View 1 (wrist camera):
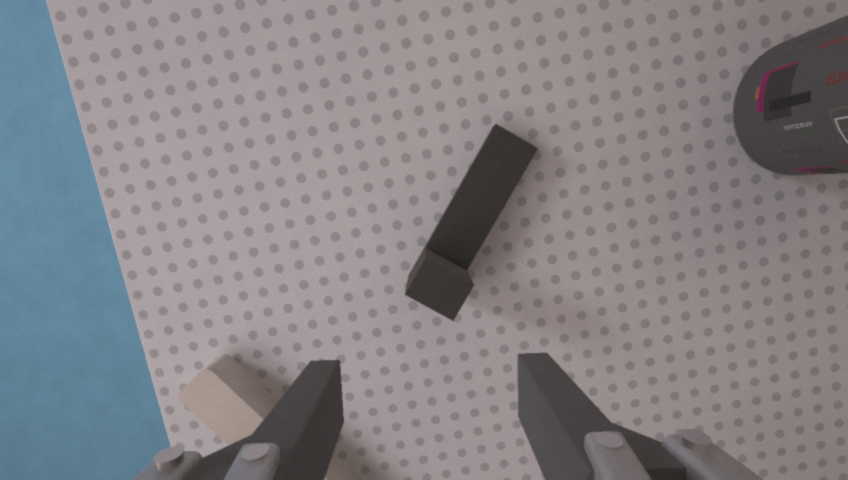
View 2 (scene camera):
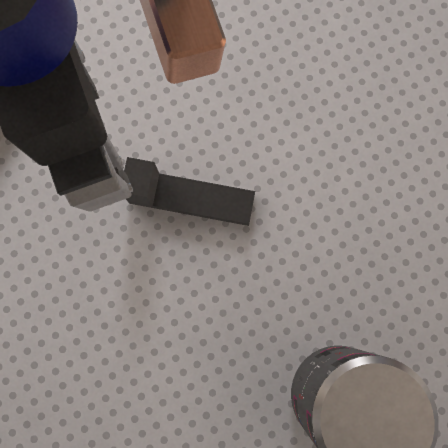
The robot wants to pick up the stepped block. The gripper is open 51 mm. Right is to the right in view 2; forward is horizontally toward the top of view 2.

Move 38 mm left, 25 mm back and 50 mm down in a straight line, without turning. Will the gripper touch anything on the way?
No.
